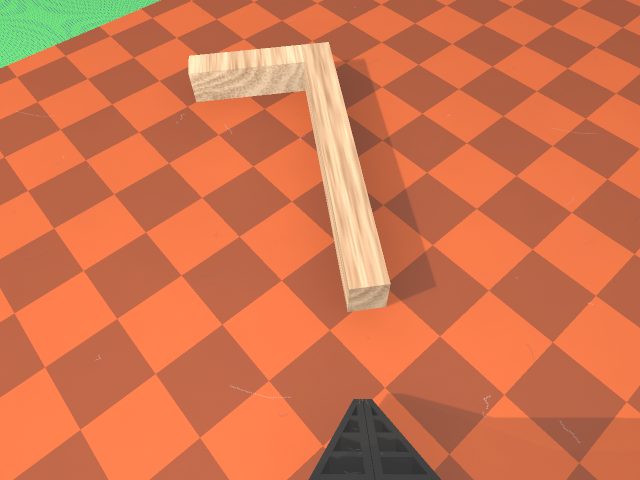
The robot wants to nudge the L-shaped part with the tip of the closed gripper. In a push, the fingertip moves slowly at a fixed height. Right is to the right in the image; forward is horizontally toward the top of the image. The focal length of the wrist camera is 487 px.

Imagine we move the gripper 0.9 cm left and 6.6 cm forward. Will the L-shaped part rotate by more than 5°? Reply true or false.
false

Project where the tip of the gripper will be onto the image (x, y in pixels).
(333, 257)

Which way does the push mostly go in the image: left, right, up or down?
up

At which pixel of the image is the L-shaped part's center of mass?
(309, 129)

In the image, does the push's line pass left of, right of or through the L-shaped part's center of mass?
Through it

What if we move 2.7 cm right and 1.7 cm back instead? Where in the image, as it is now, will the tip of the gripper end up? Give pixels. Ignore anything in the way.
(442, 457)

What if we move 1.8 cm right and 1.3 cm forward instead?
(407, 372)
